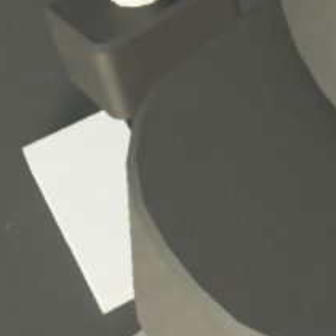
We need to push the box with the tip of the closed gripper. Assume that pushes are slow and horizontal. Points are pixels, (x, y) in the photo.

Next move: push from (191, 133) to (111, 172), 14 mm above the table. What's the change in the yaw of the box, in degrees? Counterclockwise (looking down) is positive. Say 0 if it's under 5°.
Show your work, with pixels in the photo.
In the photo, it goes mostly left.
The center of mass is at (109, 206).
The push's line passes above the center of mass.
Pushing left, above the center of mass, turns it counterclockwise.
Answer: 19
